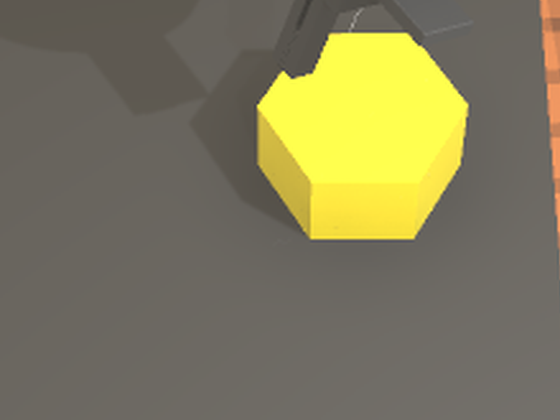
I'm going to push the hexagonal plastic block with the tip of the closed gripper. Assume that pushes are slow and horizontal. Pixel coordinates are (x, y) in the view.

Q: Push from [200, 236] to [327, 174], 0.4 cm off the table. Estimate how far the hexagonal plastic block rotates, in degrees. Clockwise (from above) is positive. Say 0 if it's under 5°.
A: 0
